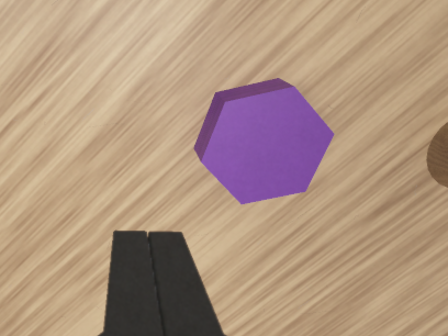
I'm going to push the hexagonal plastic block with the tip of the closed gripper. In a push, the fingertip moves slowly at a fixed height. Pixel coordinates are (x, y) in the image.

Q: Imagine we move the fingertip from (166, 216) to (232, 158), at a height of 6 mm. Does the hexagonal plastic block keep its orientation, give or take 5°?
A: Yes.
